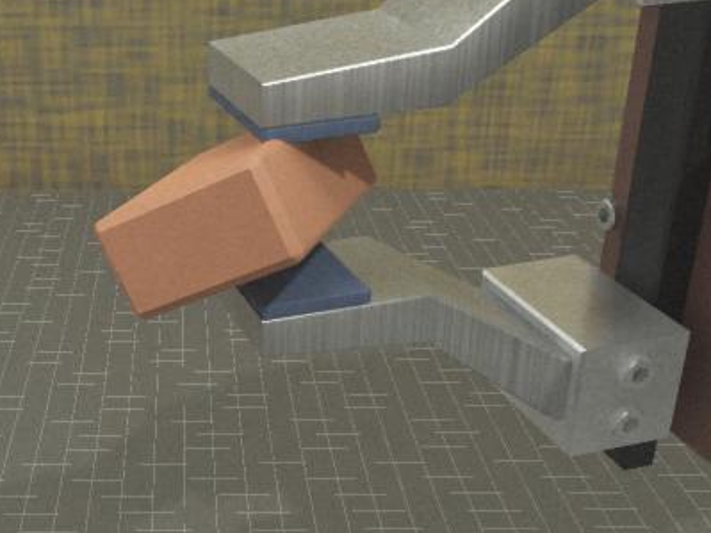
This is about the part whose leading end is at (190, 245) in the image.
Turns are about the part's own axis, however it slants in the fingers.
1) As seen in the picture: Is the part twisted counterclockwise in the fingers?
Yes
